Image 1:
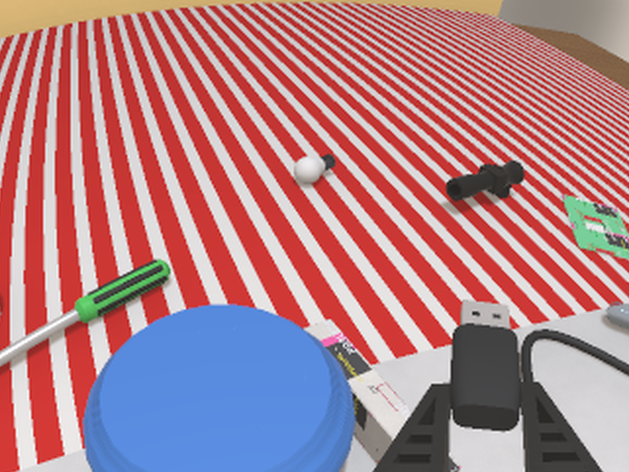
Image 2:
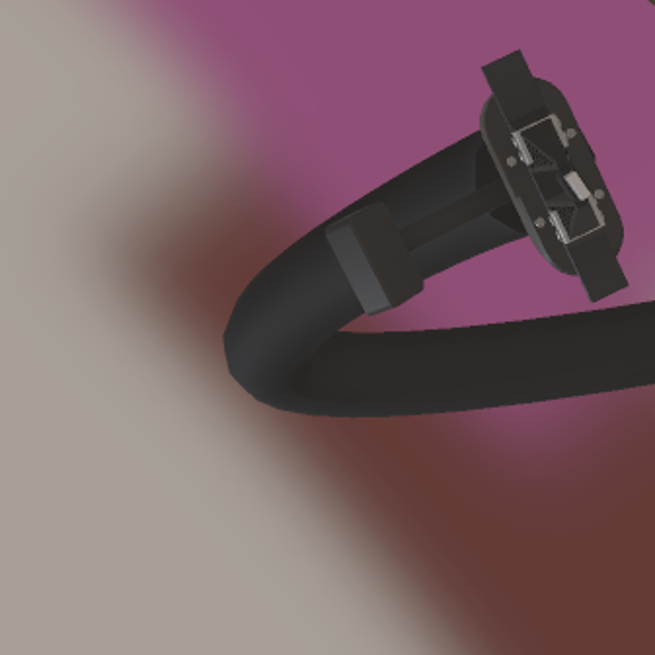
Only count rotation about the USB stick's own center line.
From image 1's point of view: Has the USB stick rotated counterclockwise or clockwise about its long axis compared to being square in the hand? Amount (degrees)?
Clockwise, 10 deg
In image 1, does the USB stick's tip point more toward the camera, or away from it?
Away
